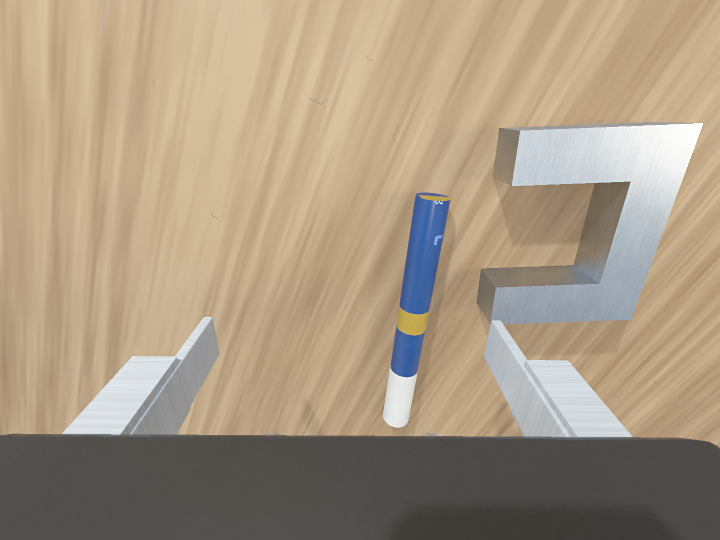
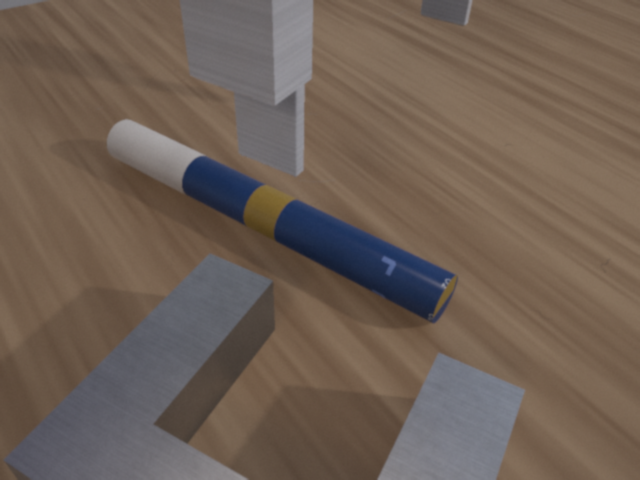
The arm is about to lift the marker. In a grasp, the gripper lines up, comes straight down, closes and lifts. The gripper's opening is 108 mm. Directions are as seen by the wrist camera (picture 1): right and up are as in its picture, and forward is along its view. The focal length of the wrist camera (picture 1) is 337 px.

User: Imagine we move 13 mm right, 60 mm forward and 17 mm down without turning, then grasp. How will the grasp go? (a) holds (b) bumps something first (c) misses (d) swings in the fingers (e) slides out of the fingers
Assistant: a
